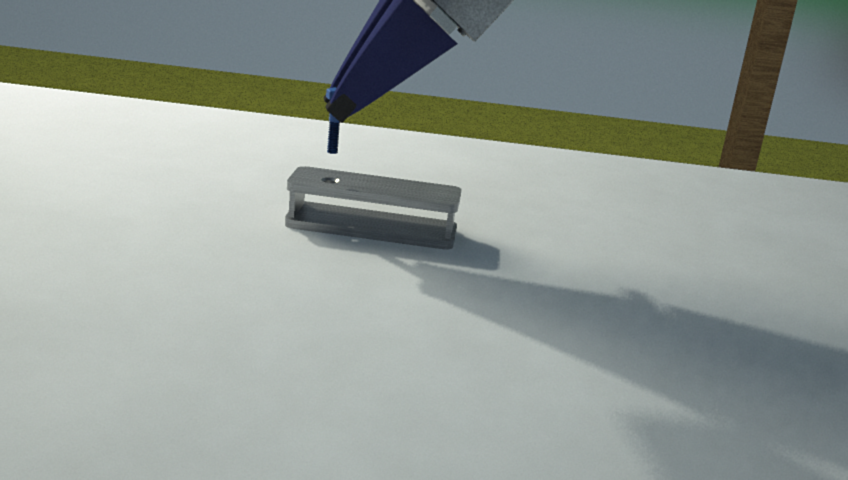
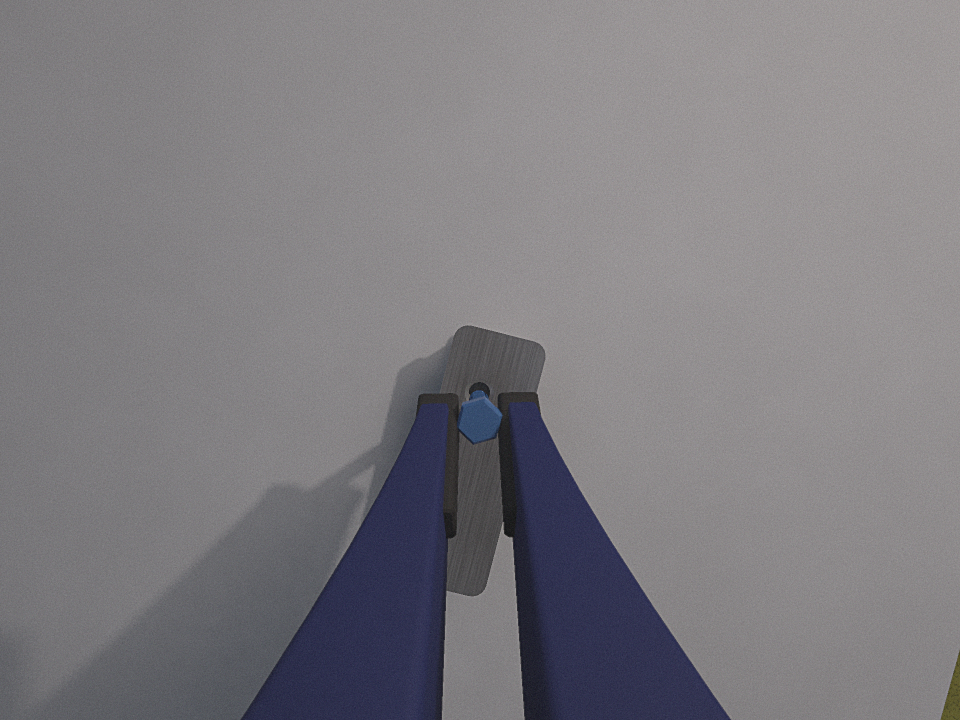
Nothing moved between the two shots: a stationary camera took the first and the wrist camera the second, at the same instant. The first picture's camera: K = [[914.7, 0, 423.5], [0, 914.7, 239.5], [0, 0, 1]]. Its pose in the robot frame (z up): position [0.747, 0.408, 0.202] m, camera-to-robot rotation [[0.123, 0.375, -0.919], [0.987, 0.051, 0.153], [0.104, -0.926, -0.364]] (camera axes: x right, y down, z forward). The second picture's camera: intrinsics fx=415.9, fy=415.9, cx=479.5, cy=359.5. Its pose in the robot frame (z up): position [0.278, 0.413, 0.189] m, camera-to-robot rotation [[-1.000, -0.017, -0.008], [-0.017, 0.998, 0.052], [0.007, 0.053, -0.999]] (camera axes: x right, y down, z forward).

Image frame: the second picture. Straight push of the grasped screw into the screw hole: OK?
Yes. It's lined up and straight, so guide it straight in.
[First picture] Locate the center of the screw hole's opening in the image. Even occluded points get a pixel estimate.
(330, 180)
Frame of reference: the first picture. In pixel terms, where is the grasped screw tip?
(332, 152)
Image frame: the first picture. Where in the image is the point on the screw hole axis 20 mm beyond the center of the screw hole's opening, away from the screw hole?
(333, 144)
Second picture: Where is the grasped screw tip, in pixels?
(478, 399)
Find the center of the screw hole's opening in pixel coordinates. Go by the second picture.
(479, 393)
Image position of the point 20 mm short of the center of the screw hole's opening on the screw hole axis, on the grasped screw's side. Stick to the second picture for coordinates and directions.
(479, 402)
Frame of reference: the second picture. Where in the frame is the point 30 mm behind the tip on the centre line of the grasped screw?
(478, 418)
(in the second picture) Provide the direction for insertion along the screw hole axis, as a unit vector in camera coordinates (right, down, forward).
[-0.01, -0.05, 1.00]
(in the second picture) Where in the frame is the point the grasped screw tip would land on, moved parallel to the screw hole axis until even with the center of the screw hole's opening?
(478, 392)
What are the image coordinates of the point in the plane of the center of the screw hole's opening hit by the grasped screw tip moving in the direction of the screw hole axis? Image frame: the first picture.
(330, 180)
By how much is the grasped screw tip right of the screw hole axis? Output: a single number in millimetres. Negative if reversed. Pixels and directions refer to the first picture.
-0.1
